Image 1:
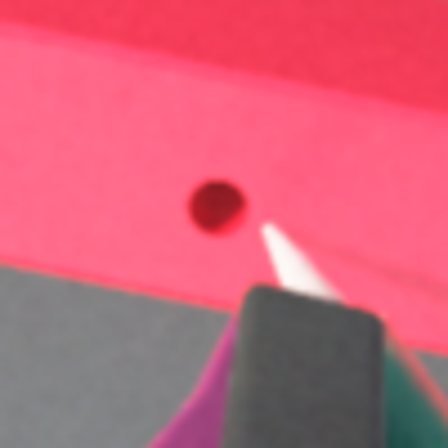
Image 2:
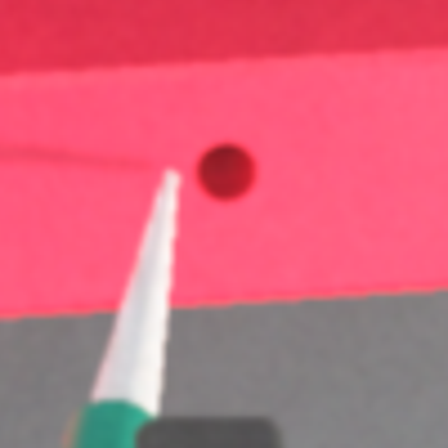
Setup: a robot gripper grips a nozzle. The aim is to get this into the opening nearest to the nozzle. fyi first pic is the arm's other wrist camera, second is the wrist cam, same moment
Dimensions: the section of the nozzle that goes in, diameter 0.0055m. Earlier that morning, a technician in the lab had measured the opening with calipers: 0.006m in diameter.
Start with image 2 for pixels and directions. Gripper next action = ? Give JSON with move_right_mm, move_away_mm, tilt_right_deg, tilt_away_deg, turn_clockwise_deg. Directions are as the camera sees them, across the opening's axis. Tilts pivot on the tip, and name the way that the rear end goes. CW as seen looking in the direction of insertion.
{"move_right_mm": 5.1, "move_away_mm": 1.2, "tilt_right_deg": 10, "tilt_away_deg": -8, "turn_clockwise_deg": 0}
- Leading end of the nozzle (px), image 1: (270, 230)
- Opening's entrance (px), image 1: (218, 208)
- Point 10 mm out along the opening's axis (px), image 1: (211, 247)
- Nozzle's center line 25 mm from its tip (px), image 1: (313, 299)
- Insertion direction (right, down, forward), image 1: [0.00, -0.31, 0.95]
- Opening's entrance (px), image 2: (226, 172)
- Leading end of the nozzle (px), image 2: (170, 176)
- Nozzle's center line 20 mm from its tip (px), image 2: (147, 293)
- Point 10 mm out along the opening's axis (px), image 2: (234, 210)
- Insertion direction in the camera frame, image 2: [0.00, -0.34, 0.94]
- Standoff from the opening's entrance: 1.5 mm
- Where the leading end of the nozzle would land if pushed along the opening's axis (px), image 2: (169, 171)
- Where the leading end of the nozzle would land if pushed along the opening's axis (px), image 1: (271, 224)

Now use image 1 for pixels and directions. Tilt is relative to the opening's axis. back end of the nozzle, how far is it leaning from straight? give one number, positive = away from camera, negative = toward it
-9.2°
